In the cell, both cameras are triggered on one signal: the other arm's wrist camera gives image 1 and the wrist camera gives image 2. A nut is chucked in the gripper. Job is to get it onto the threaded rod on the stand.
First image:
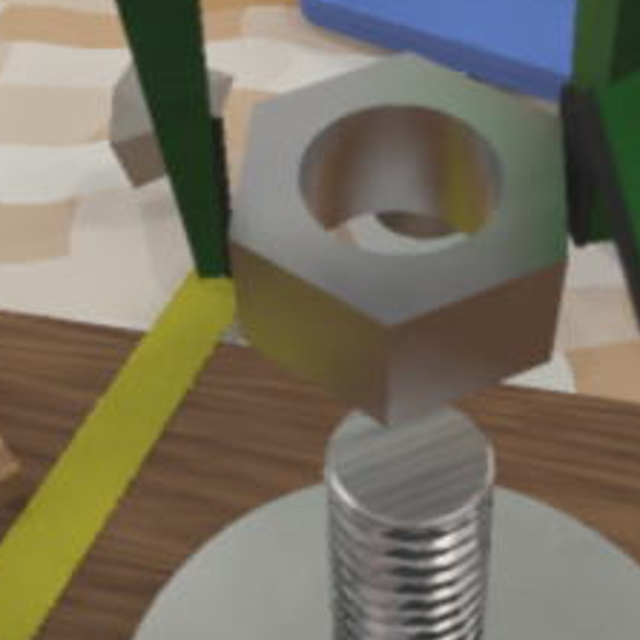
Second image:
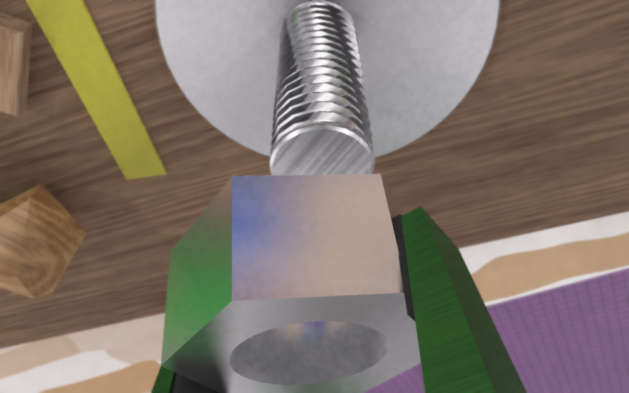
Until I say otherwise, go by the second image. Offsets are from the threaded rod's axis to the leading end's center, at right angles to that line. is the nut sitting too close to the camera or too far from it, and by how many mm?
too close to the camera, 5 mm
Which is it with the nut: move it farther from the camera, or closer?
Move it farther from the camera, 5 mm.
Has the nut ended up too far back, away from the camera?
No
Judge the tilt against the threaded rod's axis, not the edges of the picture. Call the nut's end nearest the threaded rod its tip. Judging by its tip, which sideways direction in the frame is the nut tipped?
Left
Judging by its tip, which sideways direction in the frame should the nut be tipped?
Right
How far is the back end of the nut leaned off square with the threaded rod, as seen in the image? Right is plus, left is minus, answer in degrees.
5.2°
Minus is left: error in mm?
-5 mm
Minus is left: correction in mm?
5 mm
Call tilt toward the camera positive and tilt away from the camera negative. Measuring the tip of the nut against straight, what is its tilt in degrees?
+8.4°
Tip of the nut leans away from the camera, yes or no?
No
